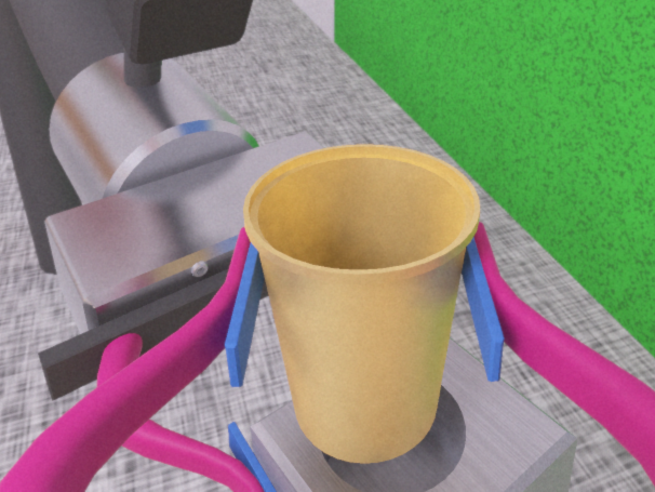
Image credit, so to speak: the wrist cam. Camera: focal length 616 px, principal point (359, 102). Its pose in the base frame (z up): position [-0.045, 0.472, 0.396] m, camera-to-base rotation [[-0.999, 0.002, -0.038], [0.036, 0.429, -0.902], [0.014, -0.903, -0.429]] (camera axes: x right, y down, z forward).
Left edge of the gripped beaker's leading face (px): (295, 397)
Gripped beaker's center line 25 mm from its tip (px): (363, 309)
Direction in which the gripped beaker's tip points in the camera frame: [0.02, 0.92, 0.40]
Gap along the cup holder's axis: 10.1 mm
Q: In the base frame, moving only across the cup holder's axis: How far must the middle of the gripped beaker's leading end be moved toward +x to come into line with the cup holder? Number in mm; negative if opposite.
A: -5.8
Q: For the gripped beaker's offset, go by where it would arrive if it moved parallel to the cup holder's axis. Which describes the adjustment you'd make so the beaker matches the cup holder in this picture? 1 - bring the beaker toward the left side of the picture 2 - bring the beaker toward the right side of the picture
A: 2
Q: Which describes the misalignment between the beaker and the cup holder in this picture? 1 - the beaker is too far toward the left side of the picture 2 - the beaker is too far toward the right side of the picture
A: 1
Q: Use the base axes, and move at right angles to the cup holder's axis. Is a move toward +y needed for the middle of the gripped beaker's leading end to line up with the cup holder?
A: No
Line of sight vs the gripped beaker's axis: 41 degrees
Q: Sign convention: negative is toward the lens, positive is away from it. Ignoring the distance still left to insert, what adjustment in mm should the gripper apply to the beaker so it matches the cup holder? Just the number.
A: 1.1
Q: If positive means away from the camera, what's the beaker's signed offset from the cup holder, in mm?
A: -1.1 mm
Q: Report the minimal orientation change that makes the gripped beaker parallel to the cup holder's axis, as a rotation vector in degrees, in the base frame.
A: [0, 0, 0]
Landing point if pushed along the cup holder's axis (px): (366, 429)
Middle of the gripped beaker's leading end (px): (365, 397)
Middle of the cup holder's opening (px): (391, 424)
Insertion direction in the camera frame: [0.02, 0.92, 0.40]
